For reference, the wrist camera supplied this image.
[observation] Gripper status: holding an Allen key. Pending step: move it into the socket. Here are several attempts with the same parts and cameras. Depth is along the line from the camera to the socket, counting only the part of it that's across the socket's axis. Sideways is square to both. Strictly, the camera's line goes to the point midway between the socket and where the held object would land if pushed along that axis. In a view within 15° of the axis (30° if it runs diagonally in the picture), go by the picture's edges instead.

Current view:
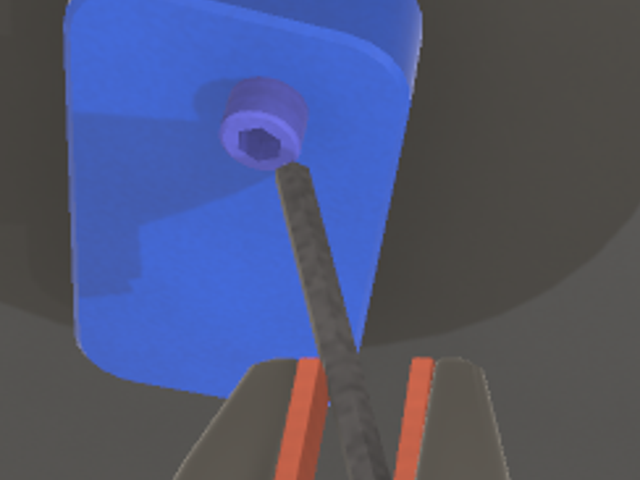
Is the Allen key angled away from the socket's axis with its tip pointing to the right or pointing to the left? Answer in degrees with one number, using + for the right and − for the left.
-20
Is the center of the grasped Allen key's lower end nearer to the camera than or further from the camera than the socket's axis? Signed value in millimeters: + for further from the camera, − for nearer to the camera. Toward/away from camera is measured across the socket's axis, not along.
0.2

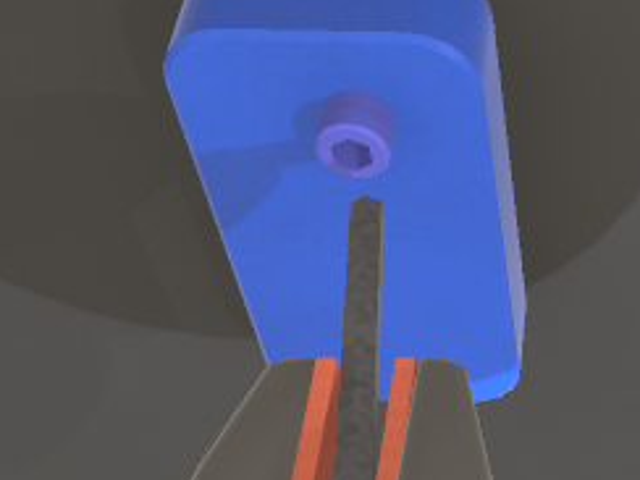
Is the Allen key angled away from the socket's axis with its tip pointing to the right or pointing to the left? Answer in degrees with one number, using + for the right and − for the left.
-5
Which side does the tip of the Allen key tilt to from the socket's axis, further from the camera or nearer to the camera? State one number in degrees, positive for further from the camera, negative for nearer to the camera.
10
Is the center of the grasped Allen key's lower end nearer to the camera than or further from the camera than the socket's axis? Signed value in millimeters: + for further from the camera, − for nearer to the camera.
0.2

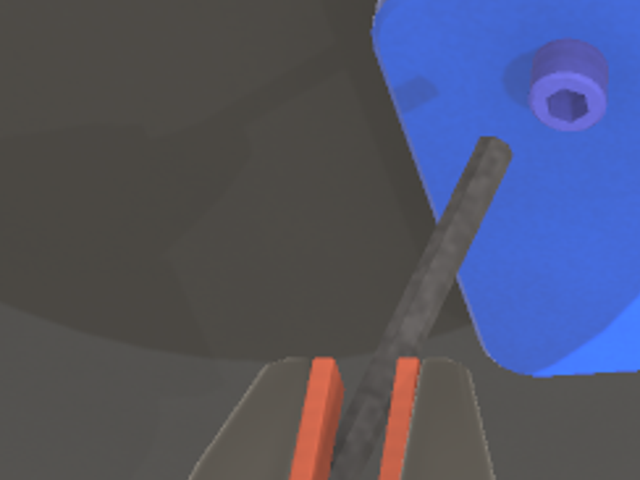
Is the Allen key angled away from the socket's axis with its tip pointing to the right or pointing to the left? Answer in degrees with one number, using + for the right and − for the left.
18
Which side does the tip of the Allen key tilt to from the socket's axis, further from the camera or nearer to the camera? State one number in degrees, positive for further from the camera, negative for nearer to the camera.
-21
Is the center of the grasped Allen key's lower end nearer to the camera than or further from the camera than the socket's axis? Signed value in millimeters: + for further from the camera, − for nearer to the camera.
-1.4

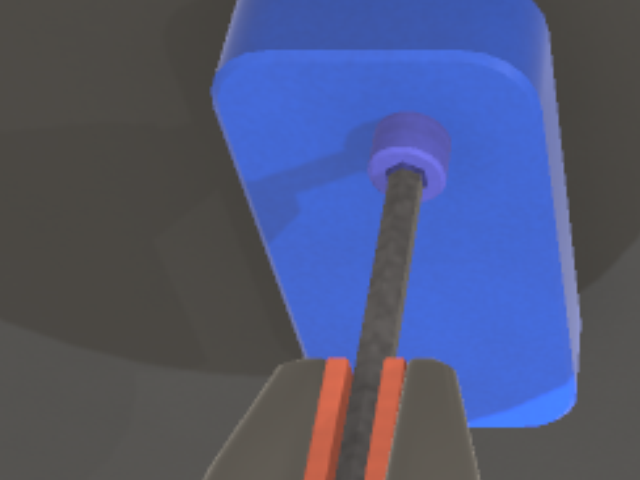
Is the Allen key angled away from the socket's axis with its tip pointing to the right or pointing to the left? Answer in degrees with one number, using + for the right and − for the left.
0
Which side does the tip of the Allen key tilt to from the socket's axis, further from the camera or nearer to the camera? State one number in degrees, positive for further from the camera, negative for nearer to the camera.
0
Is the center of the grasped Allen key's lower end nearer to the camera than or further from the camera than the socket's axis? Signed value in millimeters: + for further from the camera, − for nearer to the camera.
0.0

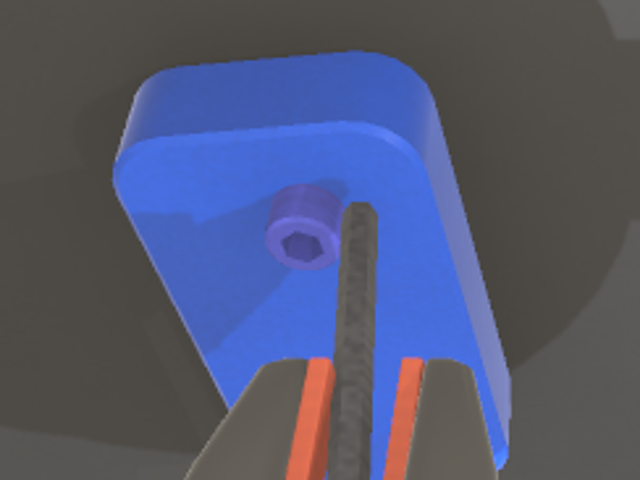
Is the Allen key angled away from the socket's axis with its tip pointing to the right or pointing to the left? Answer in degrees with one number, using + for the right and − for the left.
-3
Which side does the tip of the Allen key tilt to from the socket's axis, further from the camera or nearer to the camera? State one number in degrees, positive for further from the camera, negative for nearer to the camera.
8
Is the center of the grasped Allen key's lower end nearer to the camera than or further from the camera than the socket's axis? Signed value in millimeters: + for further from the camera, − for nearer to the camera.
-5.9
